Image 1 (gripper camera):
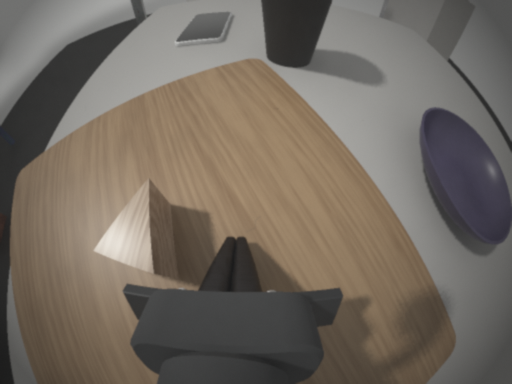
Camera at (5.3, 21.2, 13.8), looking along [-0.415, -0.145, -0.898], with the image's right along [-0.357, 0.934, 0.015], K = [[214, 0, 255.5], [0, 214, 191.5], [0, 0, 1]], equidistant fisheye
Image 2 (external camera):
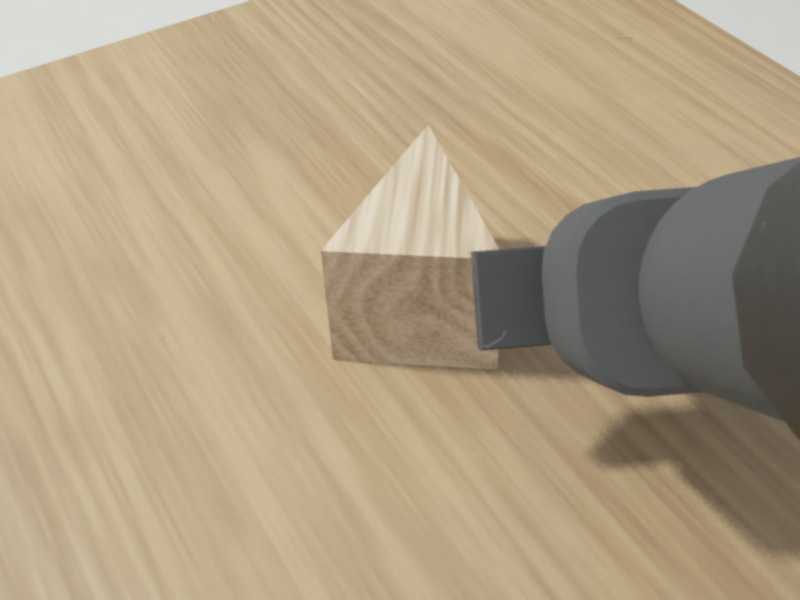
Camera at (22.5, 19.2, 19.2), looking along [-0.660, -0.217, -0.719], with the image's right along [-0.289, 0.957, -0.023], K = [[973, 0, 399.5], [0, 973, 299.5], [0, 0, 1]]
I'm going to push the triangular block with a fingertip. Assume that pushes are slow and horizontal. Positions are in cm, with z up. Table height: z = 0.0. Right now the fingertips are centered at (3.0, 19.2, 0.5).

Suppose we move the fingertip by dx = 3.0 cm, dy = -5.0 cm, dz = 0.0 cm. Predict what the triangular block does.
It slides, and turns clockwise by about 50° (seen from above).

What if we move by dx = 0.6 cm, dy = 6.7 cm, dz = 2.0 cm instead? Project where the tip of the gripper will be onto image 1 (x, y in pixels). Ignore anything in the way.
(344, 286)
